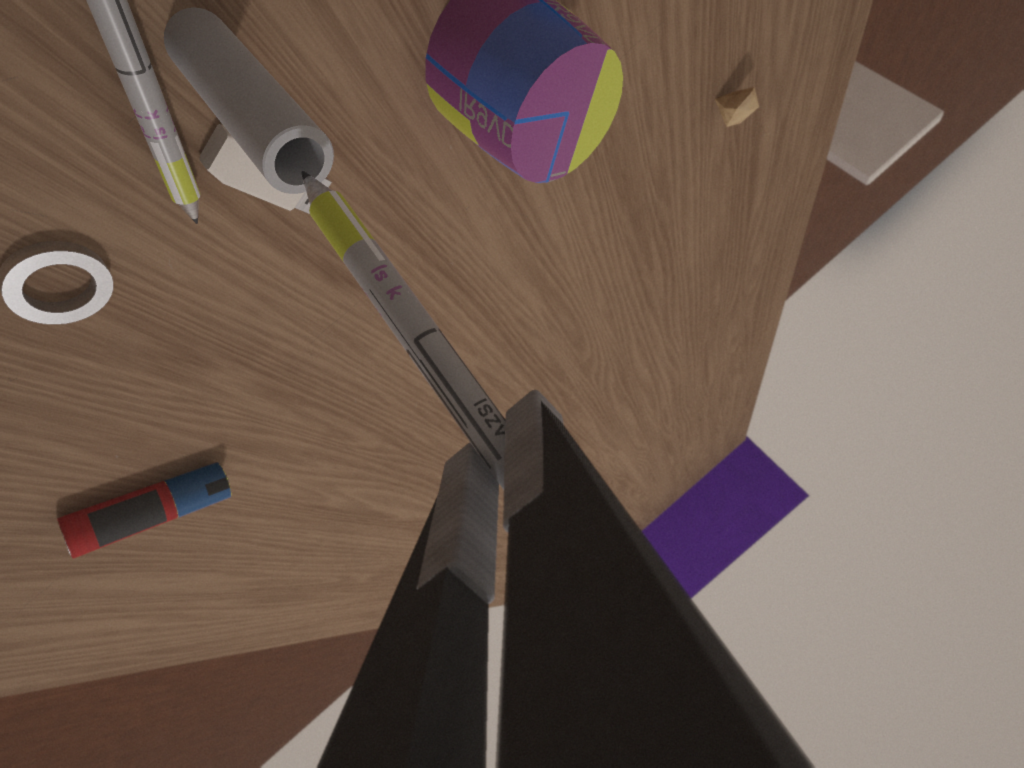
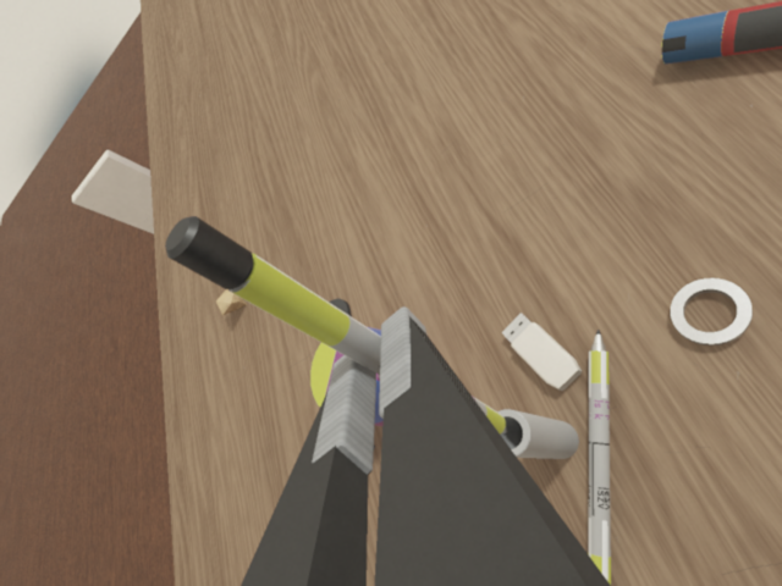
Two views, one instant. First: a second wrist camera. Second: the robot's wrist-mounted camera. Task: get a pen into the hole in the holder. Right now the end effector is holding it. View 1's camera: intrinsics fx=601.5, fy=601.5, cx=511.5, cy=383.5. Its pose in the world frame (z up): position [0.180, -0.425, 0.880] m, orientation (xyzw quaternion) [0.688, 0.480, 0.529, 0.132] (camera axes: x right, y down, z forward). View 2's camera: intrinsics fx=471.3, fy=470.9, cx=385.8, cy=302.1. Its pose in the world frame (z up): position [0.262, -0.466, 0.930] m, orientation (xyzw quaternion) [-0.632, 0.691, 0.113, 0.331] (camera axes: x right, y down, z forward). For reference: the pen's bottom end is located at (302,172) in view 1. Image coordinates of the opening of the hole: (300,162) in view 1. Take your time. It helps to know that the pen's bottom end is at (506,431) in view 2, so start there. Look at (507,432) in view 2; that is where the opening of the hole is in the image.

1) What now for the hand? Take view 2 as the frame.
Swing the pen's back end 11 deg down in the image, pivoting on its leading end. Then slide it straight in.

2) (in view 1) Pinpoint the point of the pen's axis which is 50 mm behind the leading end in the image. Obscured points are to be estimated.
(423,340)

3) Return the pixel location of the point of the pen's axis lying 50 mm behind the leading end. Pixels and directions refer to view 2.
(436,389)

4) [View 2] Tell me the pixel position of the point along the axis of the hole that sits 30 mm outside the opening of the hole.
(469,427)

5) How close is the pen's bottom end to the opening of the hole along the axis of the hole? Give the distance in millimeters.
3 mm

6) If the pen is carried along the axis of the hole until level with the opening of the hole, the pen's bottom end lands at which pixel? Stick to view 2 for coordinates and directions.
(510,432)

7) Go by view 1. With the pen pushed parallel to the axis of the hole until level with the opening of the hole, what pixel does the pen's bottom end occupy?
(296,164)
